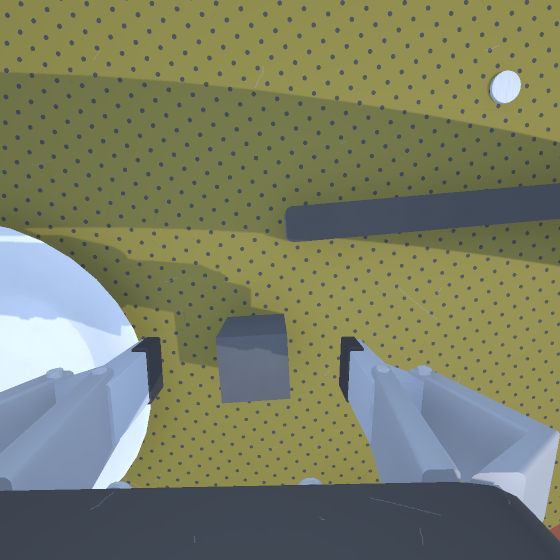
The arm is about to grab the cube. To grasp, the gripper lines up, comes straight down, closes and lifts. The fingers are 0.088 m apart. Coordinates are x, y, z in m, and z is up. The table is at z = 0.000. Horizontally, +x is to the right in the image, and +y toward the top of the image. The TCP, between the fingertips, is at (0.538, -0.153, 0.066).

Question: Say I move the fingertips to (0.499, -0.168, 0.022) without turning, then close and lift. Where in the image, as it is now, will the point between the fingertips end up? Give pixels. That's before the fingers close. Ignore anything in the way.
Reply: (197, 354)

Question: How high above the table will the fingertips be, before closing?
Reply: 0.022 m

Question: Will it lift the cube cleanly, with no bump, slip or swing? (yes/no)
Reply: no
